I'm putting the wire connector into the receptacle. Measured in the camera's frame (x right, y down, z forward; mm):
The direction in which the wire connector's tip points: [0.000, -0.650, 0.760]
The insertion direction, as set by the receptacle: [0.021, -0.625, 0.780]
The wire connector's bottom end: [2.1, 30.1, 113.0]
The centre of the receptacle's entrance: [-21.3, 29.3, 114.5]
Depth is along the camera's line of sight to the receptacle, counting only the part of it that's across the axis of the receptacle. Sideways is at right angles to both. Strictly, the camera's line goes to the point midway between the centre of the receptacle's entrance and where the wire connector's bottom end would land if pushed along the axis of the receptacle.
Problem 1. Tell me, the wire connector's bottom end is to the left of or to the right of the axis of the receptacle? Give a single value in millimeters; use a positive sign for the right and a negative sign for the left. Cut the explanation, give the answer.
+23.2

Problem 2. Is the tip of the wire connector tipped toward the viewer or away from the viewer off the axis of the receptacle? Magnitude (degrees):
2 degrees toward

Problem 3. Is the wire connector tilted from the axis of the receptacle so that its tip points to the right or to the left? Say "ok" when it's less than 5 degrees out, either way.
ok

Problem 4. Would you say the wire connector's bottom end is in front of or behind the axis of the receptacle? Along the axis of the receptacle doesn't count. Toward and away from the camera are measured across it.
In front
